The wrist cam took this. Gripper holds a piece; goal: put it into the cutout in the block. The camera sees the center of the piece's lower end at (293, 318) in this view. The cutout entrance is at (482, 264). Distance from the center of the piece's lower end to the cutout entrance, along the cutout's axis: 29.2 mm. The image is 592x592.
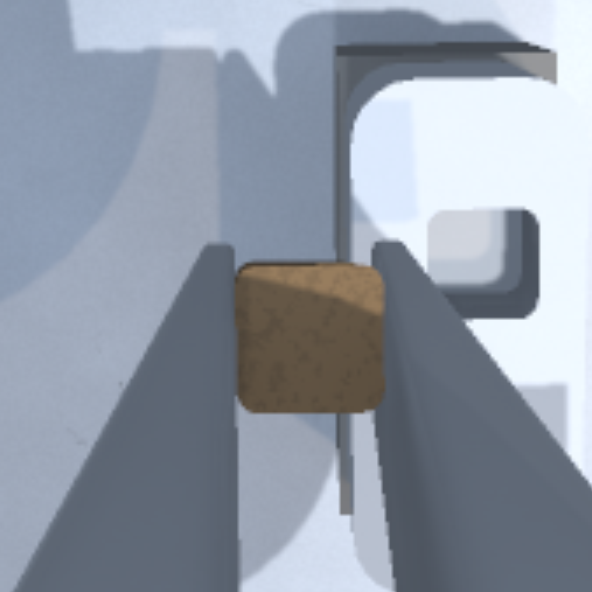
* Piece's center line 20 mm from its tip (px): (300, 328)
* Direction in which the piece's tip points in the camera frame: [0.01, -0.06, 1.00]
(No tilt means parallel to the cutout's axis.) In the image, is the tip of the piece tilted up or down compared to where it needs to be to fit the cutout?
down
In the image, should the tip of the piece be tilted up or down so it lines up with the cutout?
up
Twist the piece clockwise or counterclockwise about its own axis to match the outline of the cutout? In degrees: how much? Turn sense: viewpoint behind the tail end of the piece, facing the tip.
0°
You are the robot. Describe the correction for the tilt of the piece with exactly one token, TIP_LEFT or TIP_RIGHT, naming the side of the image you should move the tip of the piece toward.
TIP_RIGHT
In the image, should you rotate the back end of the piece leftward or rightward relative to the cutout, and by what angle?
Leftward, 2°
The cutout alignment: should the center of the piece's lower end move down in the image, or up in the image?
Up
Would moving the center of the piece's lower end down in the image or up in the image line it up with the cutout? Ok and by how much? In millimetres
1.0 mm up
